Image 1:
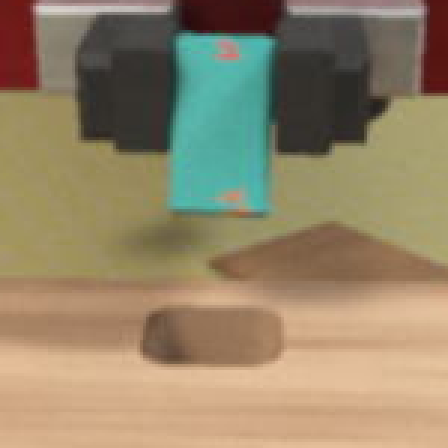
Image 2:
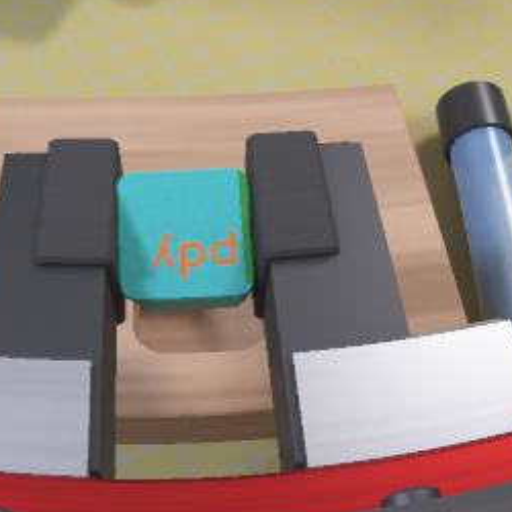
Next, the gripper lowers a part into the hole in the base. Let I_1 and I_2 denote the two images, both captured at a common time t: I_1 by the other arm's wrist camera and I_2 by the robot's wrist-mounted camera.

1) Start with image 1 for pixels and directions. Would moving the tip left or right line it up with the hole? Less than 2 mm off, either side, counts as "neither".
neither
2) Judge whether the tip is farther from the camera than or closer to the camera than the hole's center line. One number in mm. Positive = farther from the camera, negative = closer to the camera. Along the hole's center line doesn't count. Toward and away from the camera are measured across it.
4
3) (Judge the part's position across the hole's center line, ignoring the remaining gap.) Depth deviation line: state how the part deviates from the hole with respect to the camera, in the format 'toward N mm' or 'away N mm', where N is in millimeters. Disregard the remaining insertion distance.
away 4 mm
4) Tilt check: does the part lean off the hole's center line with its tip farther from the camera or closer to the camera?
Closer
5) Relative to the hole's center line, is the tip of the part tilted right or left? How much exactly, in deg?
3° left
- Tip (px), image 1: (219, 214)
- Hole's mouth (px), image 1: (212, 334)
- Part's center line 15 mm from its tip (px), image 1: (223, 120)
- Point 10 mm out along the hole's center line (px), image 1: (212, 279)
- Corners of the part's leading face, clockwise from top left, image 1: (167, 210), (268, 214), (267, 218), (174, 214)
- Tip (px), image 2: (191, 259)
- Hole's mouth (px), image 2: (198, 294)
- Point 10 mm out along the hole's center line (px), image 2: (198, 267)
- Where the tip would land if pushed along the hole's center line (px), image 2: (193, 314)
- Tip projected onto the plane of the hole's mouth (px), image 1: (220, 324)
